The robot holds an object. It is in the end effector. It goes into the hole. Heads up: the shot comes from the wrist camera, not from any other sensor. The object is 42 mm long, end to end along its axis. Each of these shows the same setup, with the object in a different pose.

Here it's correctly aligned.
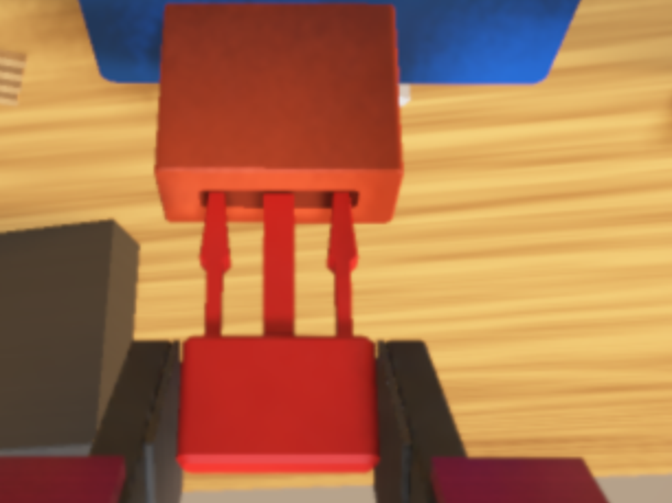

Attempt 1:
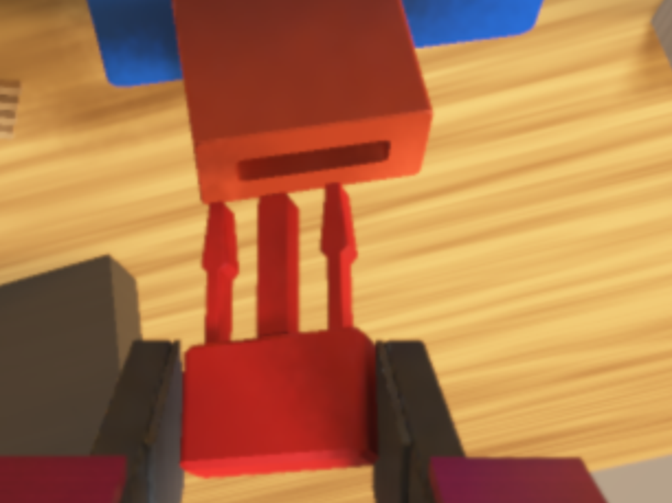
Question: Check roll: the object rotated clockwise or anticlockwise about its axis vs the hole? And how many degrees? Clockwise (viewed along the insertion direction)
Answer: Anticlockwise, 21 degrees

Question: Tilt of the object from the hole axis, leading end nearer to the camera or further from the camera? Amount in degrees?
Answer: Nearer, 3 degrees

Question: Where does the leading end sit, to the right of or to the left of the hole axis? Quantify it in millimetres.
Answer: Left, 7 mm

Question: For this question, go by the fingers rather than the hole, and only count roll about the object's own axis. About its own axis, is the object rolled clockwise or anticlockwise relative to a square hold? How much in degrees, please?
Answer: Anticlockwise, 21 degrees

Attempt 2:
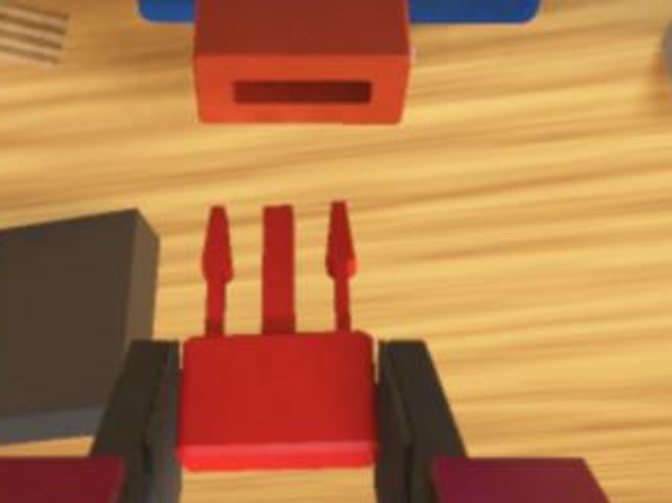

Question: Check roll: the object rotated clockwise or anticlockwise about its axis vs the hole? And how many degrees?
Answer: Anticlockwise, 5 degrees

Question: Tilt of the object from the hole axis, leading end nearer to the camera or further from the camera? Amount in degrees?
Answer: Further, 1 degree

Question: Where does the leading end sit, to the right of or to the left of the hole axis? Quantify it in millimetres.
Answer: Left, 4 mm

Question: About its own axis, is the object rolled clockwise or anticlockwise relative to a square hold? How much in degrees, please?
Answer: Anticlockwise, 5 degrees

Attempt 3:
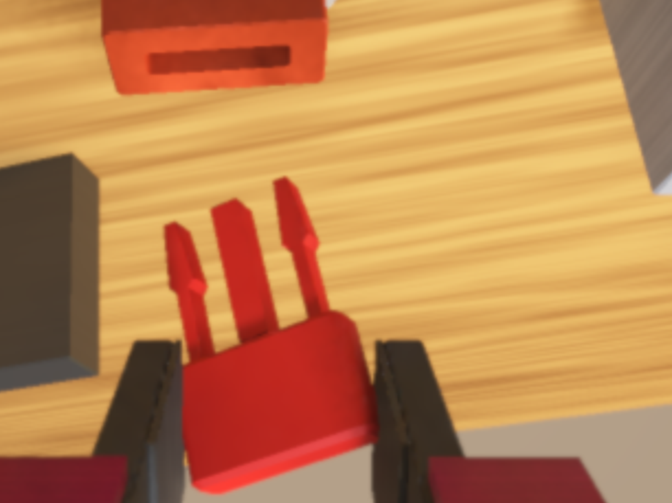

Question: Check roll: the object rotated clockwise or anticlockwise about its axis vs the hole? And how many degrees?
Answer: Anticlockwise, 23 degrees

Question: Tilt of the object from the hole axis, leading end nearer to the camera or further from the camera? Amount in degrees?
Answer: Further, 1 degree

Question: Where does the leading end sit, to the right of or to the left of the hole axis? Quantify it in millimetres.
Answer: 0 mm

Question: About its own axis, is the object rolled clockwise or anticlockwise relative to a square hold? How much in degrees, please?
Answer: Anticlockwise, 23 degrees

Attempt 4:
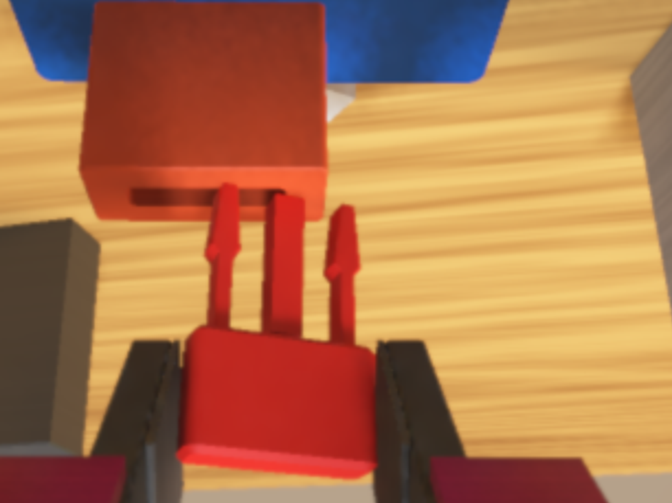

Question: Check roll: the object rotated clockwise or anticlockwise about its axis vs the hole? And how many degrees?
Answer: Clockwise, 18 degrees

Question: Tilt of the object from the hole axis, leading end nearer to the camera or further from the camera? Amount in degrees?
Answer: Further, 1 degree

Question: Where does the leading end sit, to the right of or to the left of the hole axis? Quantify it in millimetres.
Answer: Right, 13 mm

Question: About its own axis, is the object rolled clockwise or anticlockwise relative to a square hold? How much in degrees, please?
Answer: Clockwise, 18 degrees

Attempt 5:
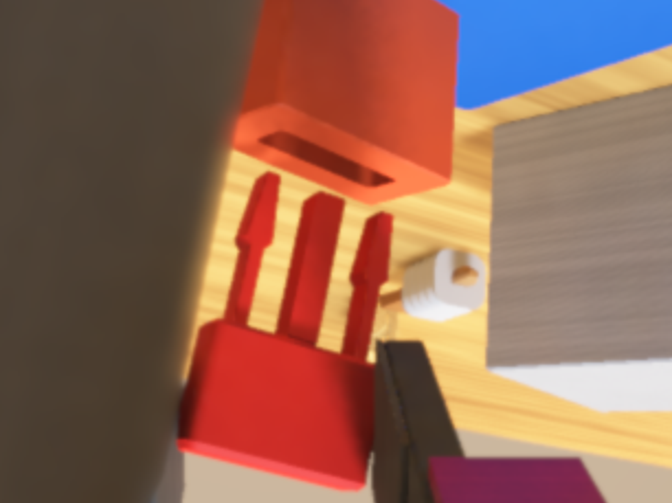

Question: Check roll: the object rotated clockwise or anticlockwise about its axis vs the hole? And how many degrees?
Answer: Anticlockwise, 18 degrees

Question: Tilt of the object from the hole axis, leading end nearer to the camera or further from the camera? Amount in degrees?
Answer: Further, 1 degree

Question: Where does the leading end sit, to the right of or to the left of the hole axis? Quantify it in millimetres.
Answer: 0 mm

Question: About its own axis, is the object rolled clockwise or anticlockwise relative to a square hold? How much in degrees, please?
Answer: Clockwise, 23 degrees

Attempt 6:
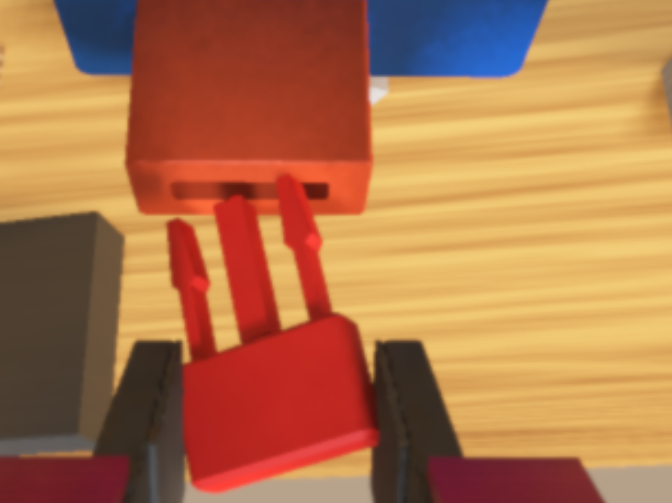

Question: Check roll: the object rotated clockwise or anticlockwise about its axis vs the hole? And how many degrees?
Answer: Anticlockwise, 24 degrees

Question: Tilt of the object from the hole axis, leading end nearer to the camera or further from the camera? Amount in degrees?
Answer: Further, 1 degree

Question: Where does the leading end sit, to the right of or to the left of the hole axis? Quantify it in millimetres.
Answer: Left, 3 mm

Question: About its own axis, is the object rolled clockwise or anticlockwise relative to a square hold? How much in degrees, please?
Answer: Anticlockwise, 24 degrees

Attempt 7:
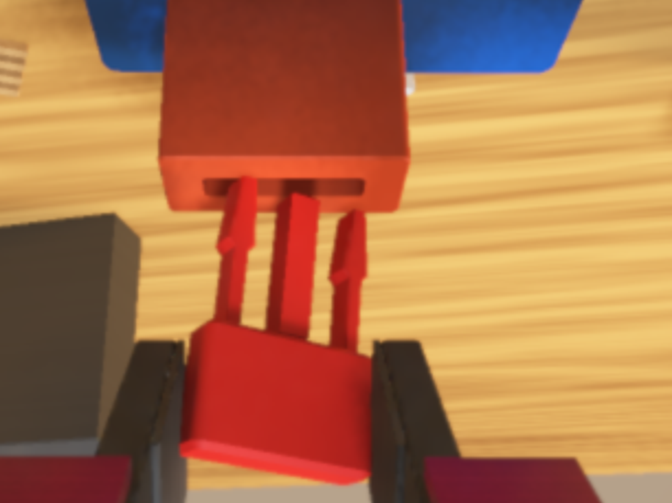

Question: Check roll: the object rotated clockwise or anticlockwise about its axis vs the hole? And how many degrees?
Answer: Clockwise, 27 degrees

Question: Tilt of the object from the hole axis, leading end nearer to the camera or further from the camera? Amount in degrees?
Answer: 0 degrees

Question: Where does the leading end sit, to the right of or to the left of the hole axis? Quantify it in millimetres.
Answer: Right, 2 mm

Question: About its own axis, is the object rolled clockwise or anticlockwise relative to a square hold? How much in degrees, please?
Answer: Clockwise, 27 degrees
